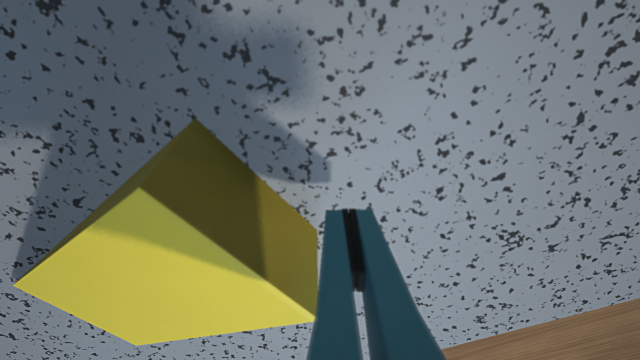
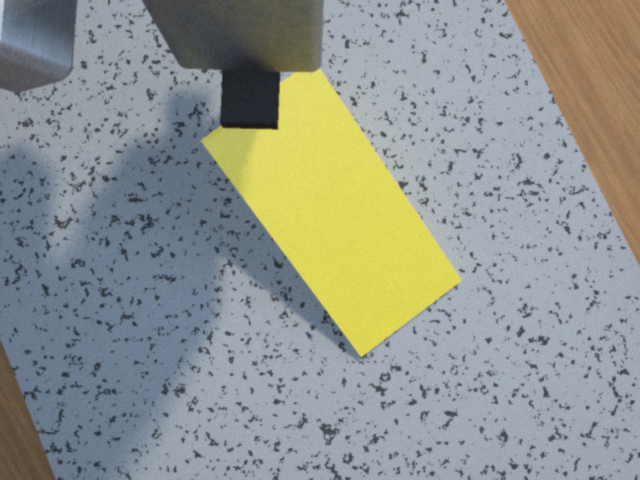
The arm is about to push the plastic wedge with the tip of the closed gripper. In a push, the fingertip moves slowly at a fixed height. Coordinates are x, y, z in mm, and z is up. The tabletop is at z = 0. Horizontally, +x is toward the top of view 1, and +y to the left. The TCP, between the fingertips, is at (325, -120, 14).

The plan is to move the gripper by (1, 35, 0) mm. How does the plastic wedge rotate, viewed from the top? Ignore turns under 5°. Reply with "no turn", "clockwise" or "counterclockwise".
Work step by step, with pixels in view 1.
The push goes from (348, 217) to (227, 215).
In view 1, it goes mostly left.
The center of mass is at (173, 262). Projected to the push's height, it's at (171, 267).
The push's line passes above the center of mass.
Pushing left, above the center of mass, turns it counterclockwise.
Answer: counterclockwise
